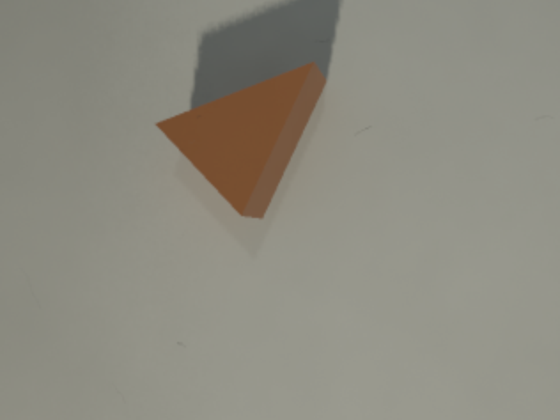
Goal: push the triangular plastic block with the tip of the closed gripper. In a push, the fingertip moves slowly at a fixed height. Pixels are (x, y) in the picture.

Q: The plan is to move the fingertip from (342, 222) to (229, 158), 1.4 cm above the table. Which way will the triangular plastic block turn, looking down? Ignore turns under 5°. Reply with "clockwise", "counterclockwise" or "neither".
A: clockwise
